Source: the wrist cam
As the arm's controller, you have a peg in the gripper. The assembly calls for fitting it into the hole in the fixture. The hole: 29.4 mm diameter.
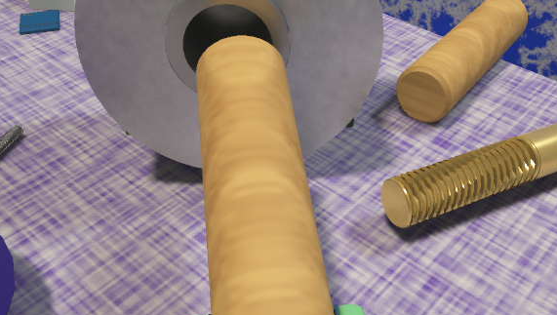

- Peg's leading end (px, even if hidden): [240, 70]
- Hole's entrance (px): [228, 48]
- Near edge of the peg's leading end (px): [240, 37]
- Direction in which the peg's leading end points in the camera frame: [-0.14, -0.83, 0.54]
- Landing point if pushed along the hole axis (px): [240, 57]

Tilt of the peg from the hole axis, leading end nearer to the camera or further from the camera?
Nearer

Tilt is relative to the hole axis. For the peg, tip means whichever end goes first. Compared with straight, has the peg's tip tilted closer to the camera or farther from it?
Closer to the camera.

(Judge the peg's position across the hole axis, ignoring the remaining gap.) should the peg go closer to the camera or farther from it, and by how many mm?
closer to the camera, 3 mm

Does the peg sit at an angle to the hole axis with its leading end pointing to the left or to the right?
Left

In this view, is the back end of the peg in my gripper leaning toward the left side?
No
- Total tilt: 9 degrees
